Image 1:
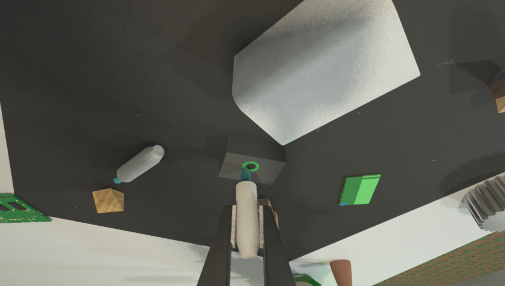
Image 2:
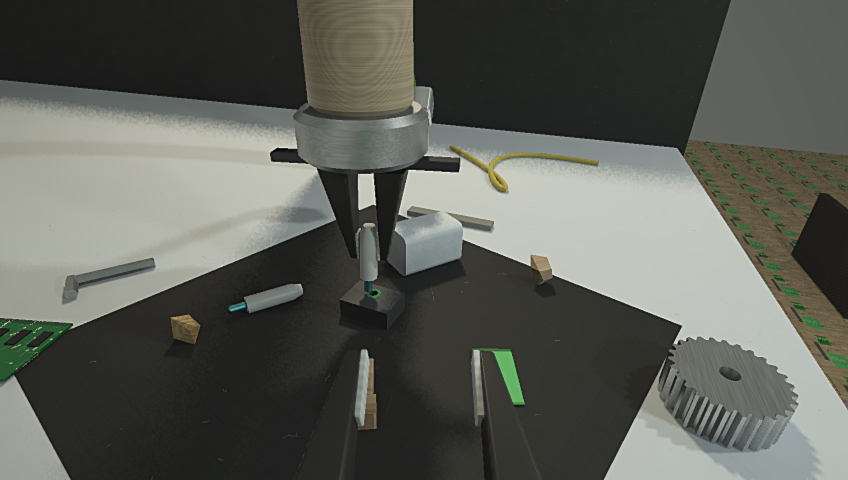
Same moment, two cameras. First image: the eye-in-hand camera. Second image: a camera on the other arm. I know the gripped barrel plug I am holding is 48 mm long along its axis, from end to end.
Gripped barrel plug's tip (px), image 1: (245, 170)
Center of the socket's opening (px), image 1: (250, 166)
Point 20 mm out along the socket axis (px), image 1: (251, 197)
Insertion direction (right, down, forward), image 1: [-0.01, -0.75, 0.66]
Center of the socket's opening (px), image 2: (373, 293)
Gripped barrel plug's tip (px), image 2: (368, 290)
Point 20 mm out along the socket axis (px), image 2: (372, 267)
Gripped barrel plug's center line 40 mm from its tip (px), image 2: (369, 236)
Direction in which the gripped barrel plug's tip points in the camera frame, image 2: [-0.07, 0.89, 0.44]
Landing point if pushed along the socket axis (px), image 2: (368, 293)
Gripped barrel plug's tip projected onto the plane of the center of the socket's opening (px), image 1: (245, 167)

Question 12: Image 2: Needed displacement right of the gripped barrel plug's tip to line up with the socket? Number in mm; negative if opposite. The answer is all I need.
+3

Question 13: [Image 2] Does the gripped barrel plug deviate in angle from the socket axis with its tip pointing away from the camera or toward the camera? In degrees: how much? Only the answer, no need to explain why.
Toward, 2 degrees

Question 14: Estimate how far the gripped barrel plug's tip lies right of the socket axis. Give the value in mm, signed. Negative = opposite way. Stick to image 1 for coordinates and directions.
-3

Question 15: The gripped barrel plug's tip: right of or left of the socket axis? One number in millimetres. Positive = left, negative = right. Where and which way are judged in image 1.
+3

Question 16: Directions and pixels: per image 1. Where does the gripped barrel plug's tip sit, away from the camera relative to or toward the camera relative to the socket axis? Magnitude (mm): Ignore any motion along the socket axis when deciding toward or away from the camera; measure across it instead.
Away, 1 mm

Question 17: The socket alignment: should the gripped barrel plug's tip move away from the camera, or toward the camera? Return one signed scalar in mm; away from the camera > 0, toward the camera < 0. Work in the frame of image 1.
-1
